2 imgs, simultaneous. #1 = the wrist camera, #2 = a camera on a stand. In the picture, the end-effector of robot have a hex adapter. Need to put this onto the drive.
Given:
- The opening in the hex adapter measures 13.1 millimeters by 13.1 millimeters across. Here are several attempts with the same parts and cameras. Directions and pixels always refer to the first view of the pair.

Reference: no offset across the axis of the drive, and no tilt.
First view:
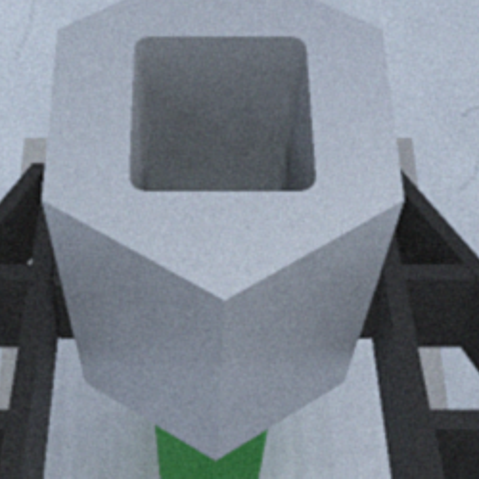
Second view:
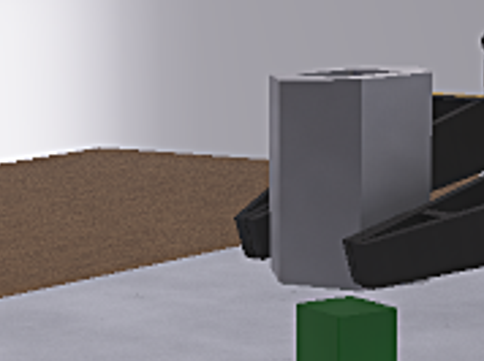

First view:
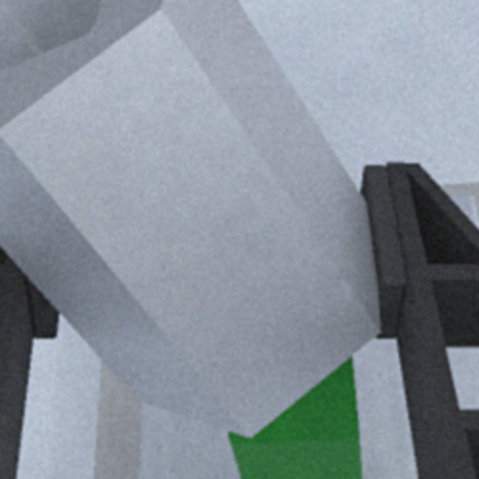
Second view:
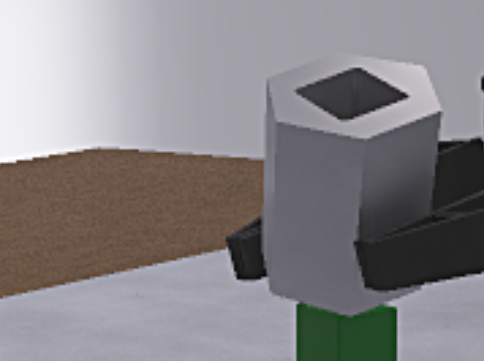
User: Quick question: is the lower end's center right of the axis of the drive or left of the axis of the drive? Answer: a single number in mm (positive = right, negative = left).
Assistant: -2

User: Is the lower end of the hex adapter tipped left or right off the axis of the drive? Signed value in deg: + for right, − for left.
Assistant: 19.8

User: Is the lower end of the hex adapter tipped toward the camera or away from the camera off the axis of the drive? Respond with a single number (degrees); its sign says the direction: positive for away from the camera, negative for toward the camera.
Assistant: -17.8

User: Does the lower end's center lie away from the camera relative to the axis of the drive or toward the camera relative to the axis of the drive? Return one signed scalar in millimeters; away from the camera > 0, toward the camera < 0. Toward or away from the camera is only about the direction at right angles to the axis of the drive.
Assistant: 4

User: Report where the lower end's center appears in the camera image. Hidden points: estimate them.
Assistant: (258, 307)

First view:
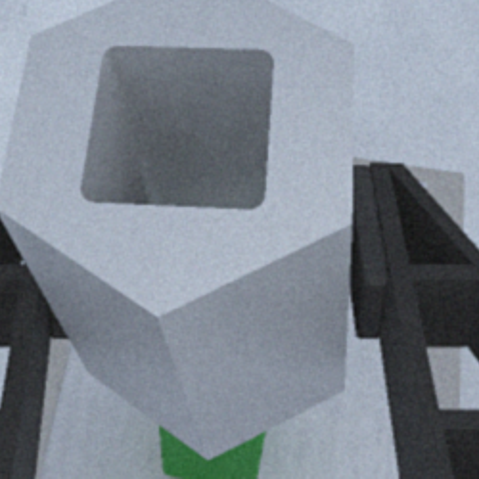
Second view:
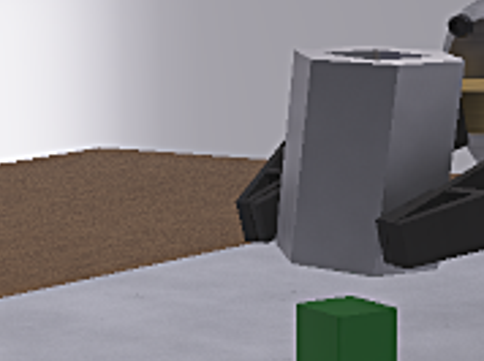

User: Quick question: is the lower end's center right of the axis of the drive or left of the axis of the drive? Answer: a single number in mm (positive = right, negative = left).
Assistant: 0

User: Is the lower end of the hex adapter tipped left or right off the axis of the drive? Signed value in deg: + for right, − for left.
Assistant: 5.5

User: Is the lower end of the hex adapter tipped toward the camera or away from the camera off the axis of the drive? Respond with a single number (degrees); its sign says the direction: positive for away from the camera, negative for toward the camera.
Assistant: 1.8

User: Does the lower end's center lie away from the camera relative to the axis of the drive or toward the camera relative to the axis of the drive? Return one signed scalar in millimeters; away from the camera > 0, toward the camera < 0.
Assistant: -2

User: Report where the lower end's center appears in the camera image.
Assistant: (220, 310)

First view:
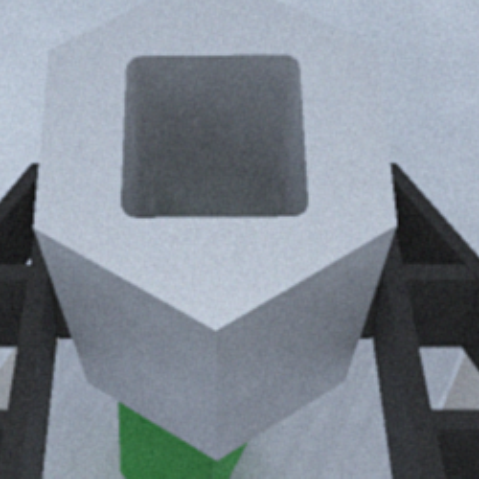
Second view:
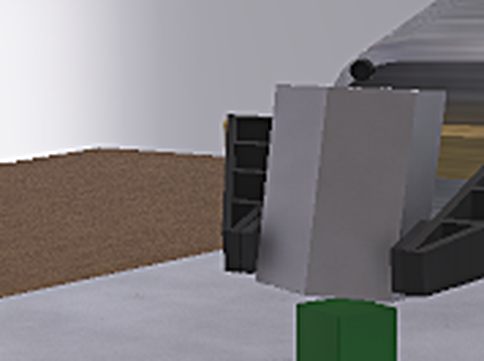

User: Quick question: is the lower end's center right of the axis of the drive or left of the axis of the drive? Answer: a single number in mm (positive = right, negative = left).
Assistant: 2

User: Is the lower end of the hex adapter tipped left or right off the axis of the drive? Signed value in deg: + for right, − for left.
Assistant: 2.5

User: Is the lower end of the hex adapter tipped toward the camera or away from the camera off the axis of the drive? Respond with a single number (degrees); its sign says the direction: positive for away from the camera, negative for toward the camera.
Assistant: 7.0

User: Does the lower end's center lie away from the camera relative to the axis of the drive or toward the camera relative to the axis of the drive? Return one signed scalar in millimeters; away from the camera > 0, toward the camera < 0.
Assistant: 0

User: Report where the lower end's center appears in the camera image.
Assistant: (215, 310)
